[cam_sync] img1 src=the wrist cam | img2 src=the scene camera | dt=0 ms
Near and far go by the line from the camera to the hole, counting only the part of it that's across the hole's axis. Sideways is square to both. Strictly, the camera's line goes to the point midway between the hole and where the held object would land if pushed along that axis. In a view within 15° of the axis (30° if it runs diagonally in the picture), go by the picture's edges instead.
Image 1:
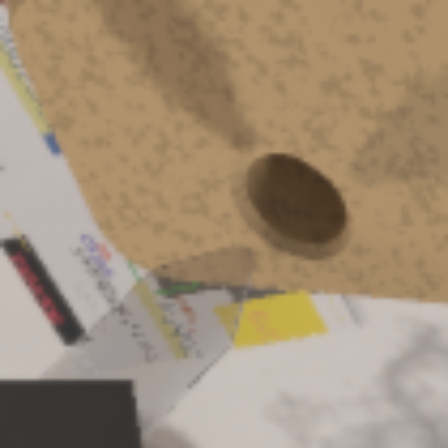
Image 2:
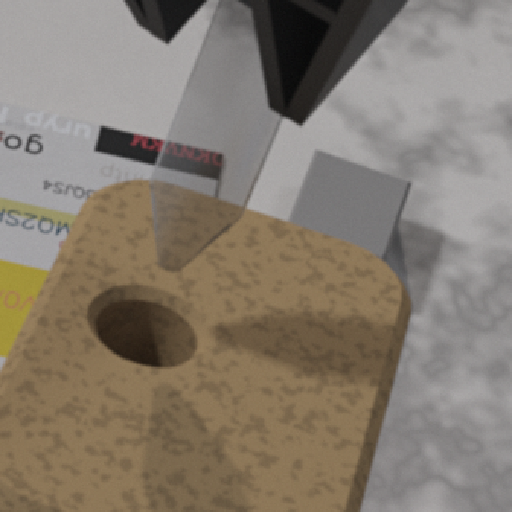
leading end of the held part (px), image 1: [244, 255]
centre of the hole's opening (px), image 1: [290, 206]
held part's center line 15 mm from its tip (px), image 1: [144, 355]
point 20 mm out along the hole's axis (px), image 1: [181, 351]
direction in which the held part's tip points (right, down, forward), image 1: [0.57, -0.54, 0.62]
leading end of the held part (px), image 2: [169, 264]
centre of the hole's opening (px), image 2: [148, 325]
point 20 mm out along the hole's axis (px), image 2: [194, 167]
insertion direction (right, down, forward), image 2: [-0.17, 0.79, 0.59]
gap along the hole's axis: 7.5 mm
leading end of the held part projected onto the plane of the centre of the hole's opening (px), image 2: [152, 322]
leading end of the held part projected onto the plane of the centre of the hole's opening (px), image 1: [283, 204]
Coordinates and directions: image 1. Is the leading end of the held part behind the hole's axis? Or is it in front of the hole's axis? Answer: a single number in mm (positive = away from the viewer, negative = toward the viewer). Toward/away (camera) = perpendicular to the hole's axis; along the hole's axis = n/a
0.3
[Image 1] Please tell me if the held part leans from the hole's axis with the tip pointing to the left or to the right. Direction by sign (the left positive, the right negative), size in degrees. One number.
-6
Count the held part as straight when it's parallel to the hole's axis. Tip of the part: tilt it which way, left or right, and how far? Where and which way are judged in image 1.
6° to the left
